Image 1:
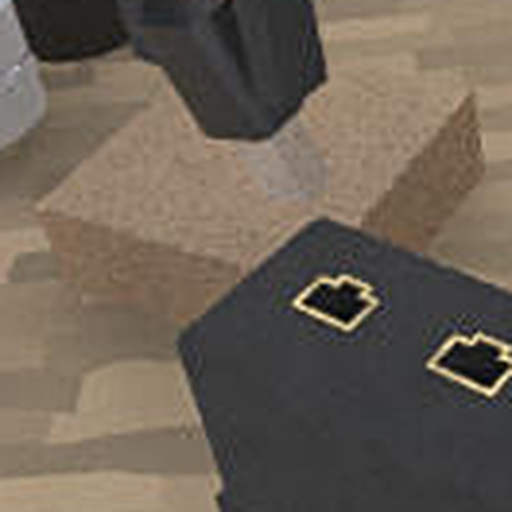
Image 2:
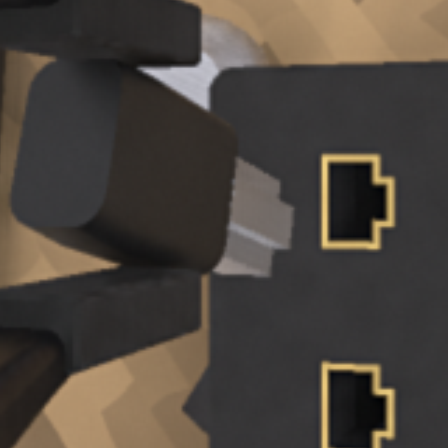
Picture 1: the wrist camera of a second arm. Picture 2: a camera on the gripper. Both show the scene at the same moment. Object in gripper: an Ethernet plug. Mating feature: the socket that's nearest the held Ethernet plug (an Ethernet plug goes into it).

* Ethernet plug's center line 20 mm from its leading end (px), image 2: [163, 186]
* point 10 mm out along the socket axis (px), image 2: [331, 203]
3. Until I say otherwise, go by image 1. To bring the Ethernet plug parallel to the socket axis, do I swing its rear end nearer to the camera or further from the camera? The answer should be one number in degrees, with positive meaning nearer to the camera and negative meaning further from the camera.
7
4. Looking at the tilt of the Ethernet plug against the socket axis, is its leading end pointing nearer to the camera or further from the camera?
nearer
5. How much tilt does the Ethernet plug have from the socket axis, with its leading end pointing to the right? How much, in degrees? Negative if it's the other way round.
16
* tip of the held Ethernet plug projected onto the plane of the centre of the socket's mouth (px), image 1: [330, 321]
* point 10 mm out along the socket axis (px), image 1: [325, 261]
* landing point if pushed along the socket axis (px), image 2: [324, 217]
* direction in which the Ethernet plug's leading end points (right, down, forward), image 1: [0.41, 0.73, 0.54]
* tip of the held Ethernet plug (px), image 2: [252, 228]
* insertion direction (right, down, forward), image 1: [0.12, 0.77, 0.63]
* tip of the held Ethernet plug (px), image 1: [299, 189]
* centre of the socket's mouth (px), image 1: [335, 302]
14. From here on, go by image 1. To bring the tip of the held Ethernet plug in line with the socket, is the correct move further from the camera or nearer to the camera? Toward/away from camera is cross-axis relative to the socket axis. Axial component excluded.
further
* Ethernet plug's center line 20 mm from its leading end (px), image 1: [240, 93]
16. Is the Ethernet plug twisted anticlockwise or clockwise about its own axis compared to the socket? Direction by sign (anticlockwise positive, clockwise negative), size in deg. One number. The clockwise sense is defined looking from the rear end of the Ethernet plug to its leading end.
0
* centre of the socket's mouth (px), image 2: [350, 201]
